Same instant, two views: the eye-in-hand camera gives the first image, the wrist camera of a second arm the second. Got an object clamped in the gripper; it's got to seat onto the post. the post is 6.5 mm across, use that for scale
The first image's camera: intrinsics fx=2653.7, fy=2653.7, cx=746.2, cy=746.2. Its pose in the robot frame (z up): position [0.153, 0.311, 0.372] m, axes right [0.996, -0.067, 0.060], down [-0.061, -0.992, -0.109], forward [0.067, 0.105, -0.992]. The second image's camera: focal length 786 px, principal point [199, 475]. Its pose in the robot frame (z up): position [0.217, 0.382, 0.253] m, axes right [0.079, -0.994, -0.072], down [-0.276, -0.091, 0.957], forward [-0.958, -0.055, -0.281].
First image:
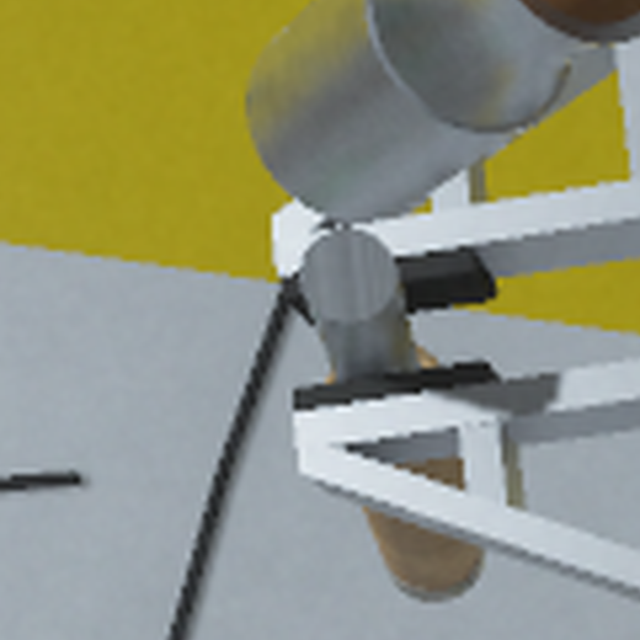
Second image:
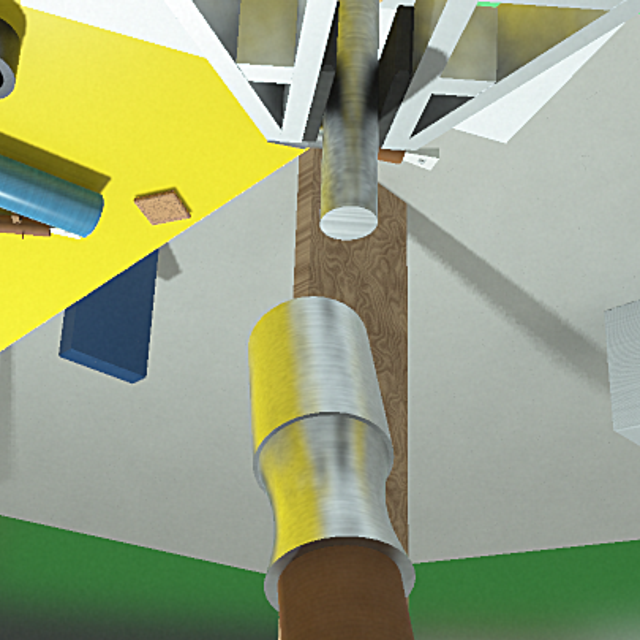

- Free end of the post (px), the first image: [348, 274]
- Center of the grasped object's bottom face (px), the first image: [343, 122]
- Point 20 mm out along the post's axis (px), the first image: [317, 178]
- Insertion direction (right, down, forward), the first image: [-0.06, 0.11, 0.99]
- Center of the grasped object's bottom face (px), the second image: [307, 346]
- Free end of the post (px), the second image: [348, 223]
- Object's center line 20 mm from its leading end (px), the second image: [325, 482]
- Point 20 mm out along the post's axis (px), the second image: [345, 386]
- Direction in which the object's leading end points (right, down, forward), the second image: [0.02, -0.72, 0.70]
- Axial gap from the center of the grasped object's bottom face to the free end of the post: 16.5 mm
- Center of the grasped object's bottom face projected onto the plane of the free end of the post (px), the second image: [311, 211]
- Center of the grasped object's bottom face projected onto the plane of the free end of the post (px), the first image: [365, 206]

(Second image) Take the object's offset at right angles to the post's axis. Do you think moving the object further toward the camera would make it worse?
Yes

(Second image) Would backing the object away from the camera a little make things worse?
No

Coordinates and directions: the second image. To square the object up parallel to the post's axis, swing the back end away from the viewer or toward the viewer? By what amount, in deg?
27° away

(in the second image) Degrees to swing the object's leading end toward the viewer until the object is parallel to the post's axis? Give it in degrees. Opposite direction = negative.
+27

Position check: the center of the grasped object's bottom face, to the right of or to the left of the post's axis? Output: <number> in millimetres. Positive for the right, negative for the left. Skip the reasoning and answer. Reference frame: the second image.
-4.1

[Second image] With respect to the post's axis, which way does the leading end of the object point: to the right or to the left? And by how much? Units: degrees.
6° left

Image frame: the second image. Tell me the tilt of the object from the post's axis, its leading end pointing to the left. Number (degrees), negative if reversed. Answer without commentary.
+6

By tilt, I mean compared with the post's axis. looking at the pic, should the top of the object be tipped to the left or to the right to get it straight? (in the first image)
left
